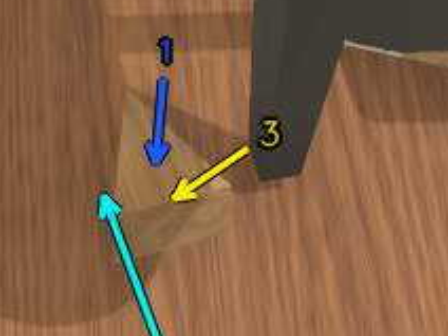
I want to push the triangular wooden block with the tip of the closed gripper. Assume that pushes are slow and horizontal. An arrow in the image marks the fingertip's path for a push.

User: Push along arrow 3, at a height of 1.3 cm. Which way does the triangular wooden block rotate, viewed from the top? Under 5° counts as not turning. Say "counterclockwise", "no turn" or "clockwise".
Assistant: clockwise
